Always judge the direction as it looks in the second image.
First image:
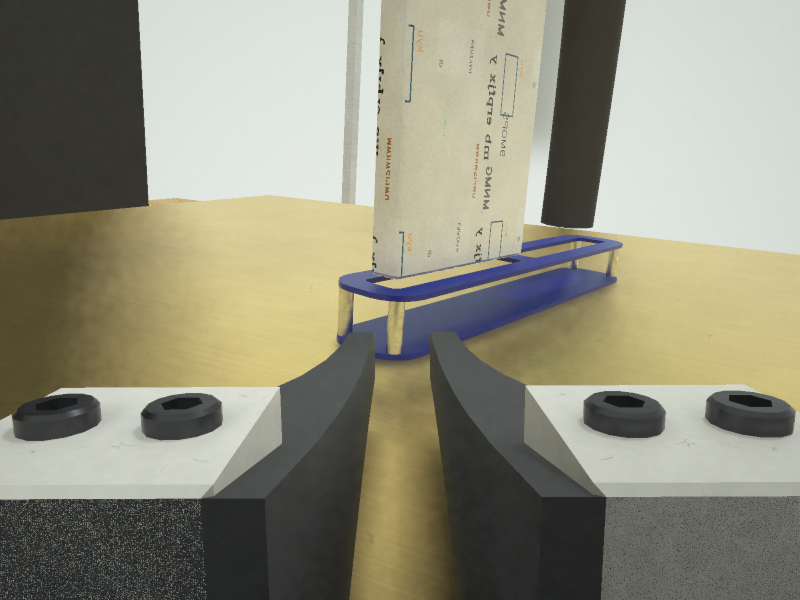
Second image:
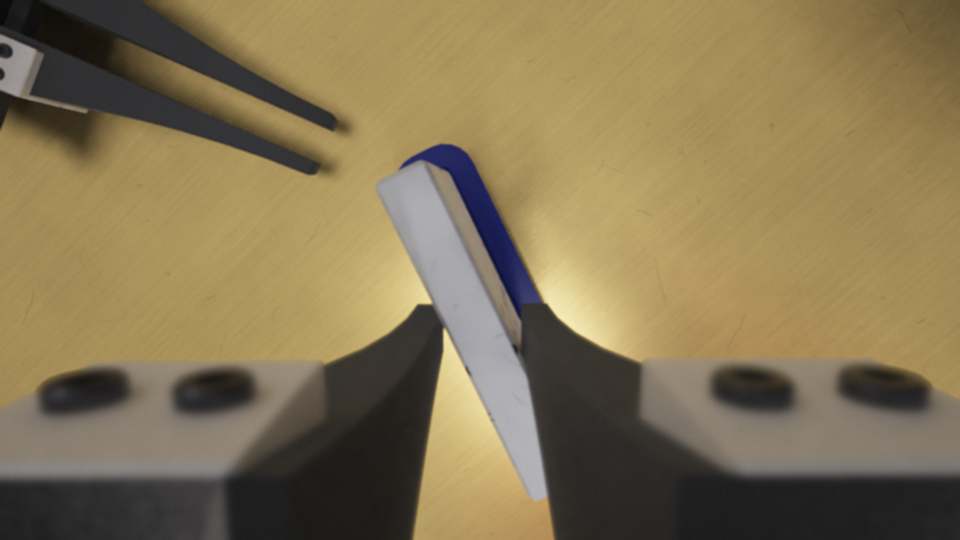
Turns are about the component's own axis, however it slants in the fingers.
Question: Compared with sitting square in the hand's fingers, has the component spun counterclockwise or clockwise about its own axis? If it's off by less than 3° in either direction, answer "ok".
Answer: counterclockwise

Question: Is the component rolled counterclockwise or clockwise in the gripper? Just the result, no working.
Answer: counterclockwise
